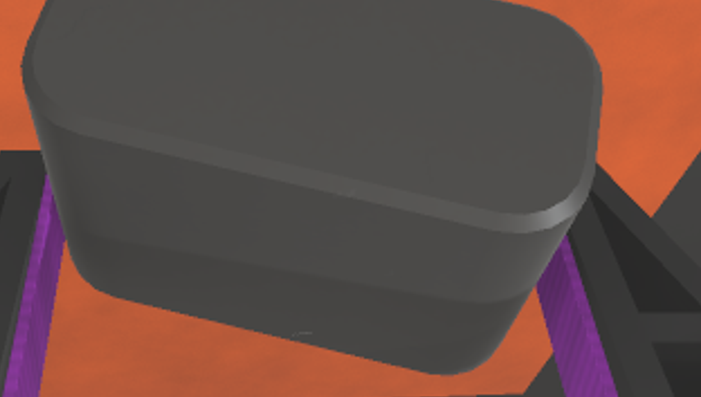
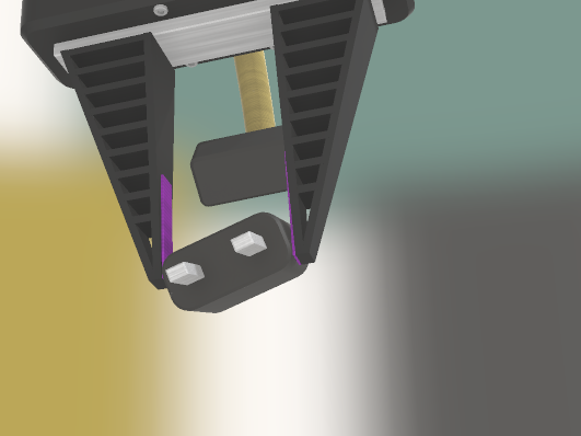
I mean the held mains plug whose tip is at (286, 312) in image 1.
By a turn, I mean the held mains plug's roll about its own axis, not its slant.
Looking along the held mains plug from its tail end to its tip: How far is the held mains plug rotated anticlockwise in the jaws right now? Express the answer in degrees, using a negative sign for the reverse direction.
-15

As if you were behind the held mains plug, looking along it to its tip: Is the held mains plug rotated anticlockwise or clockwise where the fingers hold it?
Clockwise

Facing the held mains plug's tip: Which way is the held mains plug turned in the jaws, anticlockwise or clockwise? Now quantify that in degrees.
Anticlockwise, 15°

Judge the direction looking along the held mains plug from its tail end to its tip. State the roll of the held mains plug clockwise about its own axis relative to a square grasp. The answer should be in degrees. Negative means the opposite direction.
+15
